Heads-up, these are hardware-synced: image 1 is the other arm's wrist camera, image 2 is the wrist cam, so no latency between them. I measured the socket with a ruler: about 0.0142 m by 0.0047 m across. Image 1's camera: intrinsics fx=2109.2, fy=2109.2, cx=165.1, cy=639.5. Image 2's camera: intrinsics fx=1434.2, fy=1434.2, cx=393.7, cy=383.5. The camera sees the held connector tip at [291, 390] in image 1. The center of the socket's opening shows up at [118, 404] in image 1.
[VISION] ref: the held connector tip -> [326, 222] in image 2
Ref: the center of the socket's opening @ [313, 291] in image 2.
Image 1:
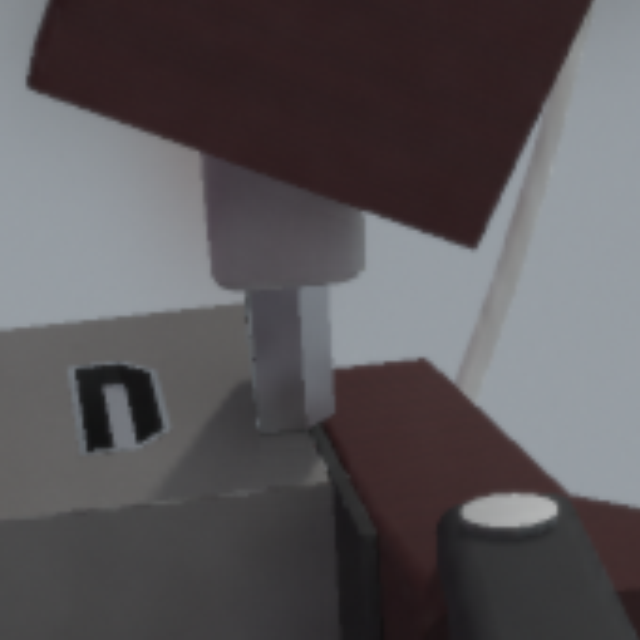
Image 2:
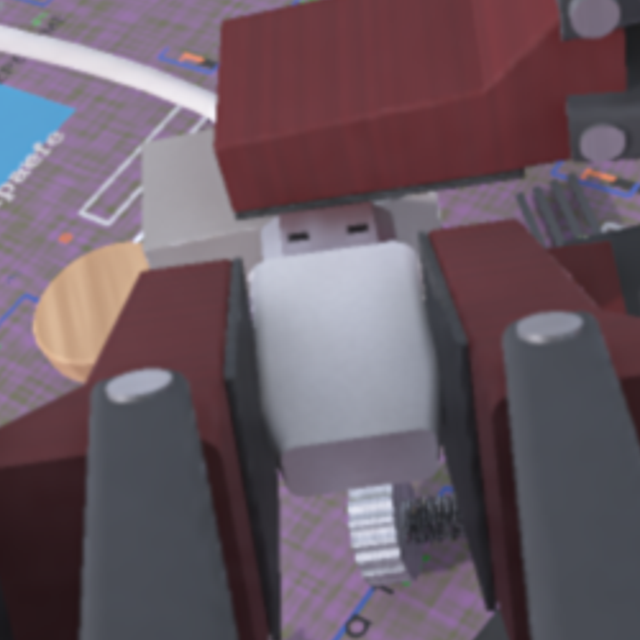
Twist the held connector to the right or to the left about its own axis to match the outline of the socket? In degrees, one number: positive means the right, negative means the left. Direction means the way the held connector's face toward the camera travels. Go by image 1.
4

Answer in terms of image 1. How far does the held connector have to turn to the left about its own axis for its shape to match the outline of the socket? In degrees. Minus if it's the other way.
-4

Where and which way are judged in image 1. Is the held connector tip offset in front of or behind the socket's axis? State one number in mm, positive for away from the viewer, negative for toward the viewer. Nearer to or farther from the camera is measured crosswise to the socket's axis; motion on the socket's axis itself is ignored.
-2

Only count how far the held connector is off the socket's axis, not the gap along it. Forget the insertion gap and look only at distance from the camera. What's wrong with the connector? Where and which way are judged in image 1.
Too close to the camera.
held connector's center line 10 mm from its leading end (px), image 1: [281, 229]
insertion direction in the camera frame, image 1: [0.08, 0.88, 0.46]
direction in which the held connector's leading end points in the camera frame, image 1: [0.08, 0.88, 0.46]
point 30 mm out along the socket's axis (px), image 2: [340, 500]
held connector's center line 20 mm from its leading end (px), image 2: [345, 356]
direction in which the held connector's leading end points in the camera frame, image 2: [-0.12, -0.72, 0.68]
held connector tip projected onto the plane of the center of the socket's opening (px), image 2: [325, 217]
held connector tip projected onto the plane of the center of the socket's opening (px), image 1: [291, 404]
